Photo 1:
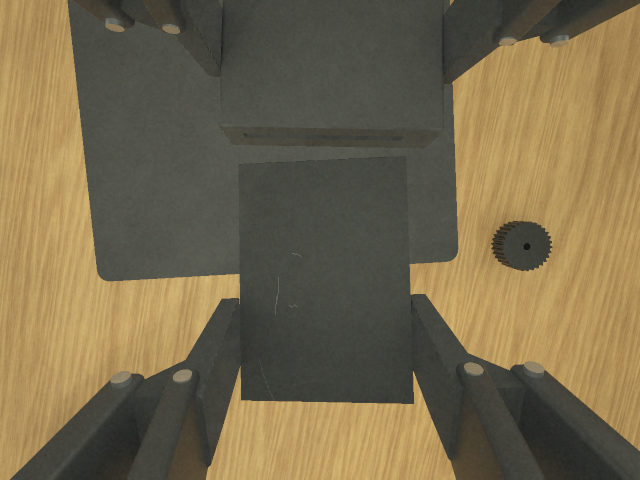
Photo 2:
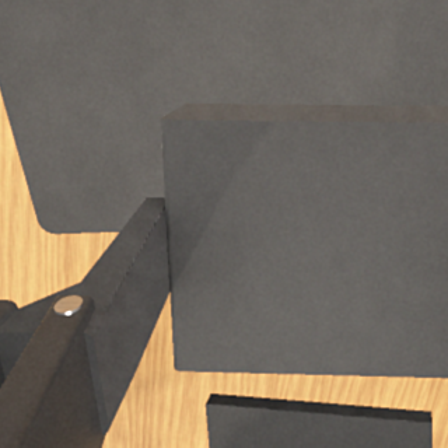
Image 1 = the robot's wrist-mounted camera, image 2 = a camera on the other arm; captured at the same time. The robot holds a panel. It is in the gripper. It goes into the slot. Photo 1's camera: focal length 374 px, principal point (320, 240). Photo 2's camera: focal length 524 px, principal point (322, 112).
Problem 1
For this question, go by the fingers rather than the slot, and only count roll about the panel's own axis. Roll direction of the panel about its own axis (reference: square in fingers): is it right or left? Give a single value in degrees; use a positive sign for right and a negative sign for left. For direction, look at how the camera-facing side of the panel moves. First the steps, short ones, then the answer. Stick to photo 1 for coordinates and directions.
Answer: Across its leading end, its midline runs from (240, 165) to (405, 157)
Square in the fingers, that would run from (237, 162) to (403, 159)
So it's rolled about 7° left
=> -7
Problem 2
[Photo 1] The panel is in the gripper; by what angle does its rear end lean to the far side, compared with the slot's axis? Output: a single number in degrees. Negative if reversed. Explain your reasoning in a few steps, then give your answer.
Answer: If it were straight, the panel would be seen about 75° from end-on
It's seen about 75° from end-on
Its rear end leans 75 - 75 = 0°
=> 0
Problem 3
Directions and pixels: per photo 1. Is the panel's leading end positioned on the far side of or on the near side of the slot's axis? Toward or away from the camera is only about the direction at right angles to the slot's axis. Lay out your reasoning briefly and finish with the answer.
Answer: Photo 1: leading end at (320, 161), slot at (323, 137)
Photo 2: leading end at (316, 407), slot at (321, 351)
Let g be the gap along the axis, d the offset away from photo 1's camera, and s the offset to the right in photo 1
s ≈ -0.9 mm
In photo 1 it looks 8.7 mm out along the axis: 0.95 g + 0.33 d = 8.7
In photo 2 it looks 13.7 mm out along the axis: 0.82 g - 0.58 d + 0.02 s = 13.7
Solving: g = 11.7 mm, d = -7.2 mm
=> near side
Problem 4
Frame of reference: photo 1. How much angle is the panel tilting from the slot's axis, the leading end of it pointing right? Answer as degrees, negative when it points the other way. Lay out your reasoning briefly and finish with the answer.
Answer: Leading end at (320, 161)
50 mm back along its center line: (323, 296)
If it were straight, that would be at (318, 296)
The difference has a component of 5.0 px right
At about 2.75 px/mm, that's 5.0 / 2.75 = 1.8 mm
Its rear end leans asin(1.8 / 50) = 2° that way, so its leading end points left
=> -2
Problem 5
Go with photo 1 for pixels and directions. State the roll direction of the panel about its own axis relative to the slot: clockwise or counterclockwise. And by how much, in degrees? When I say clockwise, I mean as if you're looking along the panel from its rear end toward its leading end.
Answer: counterclockwise, 7°
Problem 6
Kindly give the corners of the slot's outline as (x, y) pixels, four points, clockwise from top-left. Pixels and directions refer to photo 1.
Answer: (243, 133), (403, 136), (401, 140), (245, 137)
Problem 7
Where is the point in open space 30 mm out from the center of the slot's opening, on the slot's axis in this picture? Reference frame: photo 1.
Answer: (322, 213)
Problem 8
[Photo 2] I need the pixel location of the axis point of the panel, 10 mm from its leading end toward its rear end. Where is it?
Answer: (317, 438)
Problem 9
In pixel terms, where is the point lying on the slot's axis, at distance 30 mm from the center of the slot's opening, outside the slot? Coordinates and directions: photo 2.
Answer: (320, 443)
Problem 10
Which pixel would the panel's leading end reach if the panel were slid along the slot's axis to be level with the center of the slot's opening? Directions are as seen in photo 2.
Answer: (316, 368)
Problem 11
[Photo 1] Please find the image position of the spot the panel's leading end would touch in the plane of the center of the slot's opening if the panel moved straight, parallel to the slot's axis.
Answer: (321, 130)
